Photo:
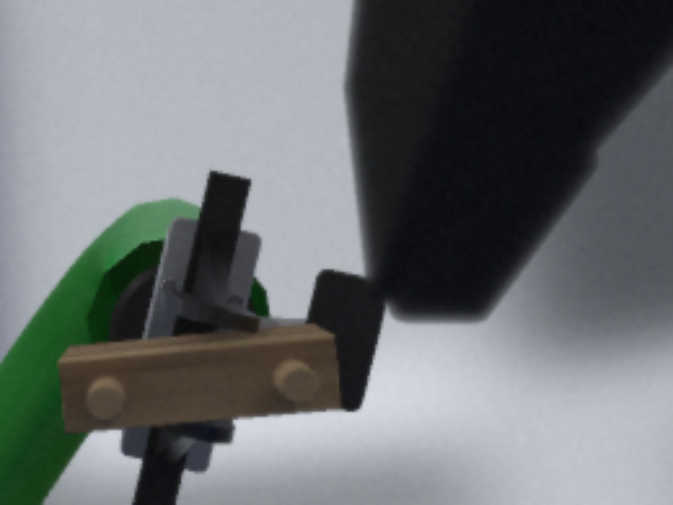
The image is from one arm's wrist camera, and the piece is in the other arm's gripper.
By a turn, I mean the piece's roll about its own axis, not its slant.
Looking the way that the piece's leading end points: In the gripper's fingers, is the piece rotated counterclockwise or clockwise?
Clockwise

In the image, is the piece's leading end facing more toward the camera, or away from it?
Toward

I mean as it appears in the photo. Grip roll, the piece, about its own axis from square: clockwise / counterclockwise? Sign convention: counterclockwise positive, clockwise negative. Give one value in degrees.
+18.4

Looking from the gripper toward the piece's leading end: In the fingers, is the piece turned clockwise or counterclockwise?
Clockwise

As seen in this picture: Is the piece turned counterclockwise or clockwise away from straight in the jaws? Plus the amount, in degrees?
18.4° counterclockwise
